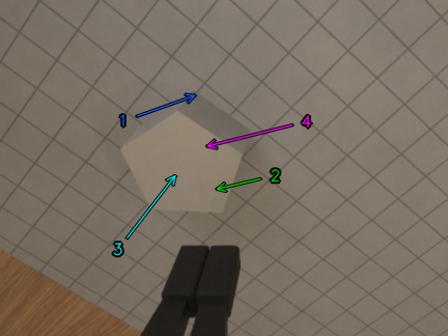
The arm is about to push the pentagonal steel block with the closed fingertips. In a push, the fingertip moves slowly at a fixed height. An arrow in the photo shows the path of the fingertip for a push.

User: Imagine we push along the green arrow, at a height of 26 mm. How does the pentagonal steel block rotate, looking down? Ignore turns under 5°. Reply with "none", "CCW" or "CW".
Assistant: CW
